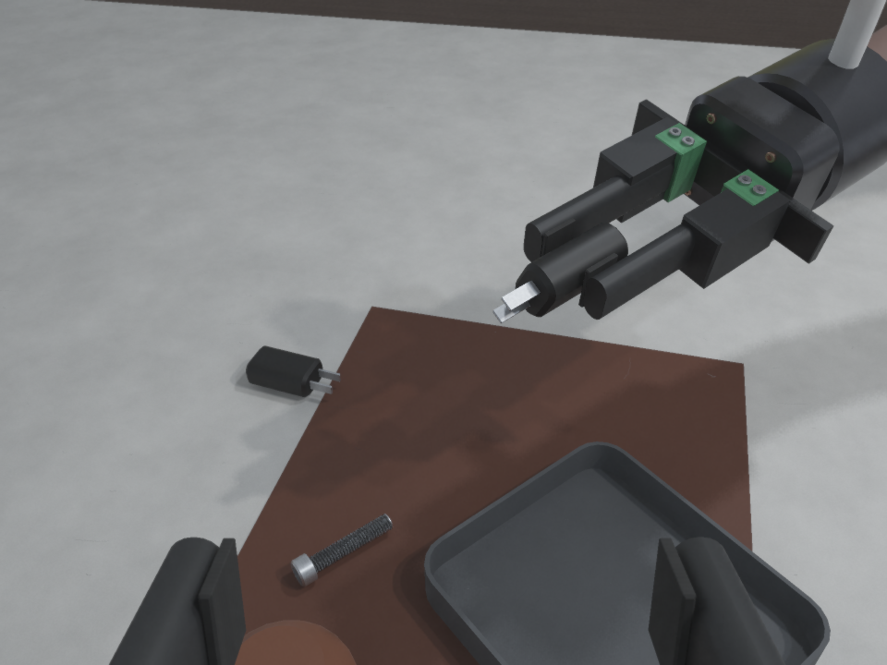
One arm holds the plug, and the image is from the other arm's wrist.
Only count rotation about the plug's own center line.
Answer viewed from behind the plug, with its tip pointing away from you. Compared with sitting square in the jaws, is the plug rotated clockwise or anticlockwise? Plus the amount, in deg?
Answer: anticlockwise, 20°
